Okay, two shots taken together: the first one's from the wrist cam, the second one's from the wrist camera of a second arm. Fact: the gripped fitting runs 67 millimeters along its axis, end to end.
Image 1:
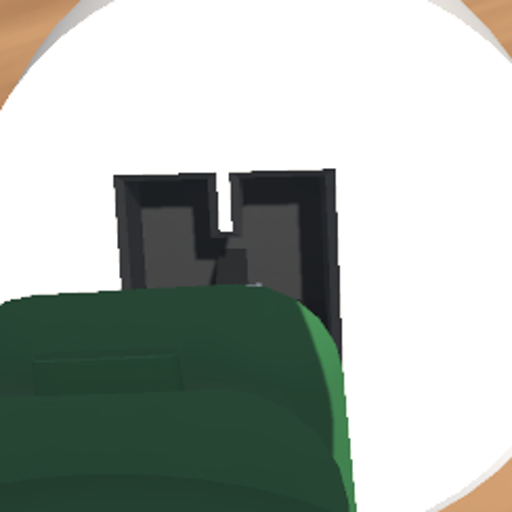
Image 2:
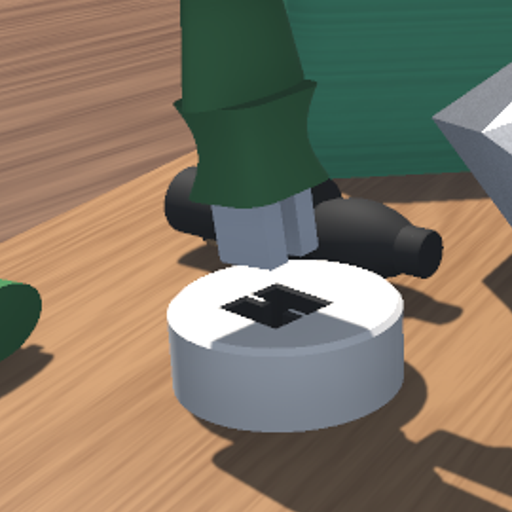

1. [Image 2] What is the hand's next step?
Tilt the gripped fitting's back end 5° right and 2° closer to the camera, pivoting on its leading end. Twist it 3° clockwise, as seen from its back end. Move the gripped fitting 0.8 mm right and 5.0 mm farther from the camera. Then slide it straight in.
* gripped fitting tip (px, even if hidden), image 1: (173, 380)
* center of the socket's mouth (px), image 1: (228, 276)
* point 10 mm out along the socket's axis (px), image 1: (226, 323)
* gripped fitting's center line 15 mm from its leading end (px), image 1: (151, 458)
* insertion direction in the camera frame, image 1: [0.19, -0.22, 0.96]
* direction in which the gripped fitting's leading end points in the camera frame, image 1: [0.23, -0.13, 0.96]
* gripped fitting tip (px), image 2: (269, 255)
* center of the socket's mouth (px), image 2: (276, 305)
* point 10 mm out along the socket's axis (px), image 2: (274, 261)
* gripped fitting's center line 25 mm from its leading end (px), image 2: (252, 139)
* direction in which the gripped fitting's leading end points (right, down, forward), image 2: [0.11, 0.93, 0.34]
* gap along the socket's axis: 13.4 mm
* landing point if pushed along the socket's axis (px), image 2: (272, 314)
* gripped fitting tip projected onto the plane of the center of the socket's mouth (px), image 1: (181, 311)
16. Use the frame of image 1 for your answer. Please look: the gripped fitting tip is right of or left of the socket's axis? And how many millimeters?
3.6 mm left
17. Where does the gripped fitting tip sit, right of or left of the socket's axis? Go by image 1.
left
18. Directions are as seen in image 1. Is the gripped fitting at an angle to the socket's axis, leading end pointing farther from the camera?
yes
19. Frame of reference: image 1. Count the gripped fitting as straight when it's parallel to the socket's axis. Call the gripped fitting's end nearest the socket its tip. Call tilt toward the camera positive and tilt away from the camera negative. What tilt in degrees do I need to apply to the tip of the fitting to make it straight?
+5°
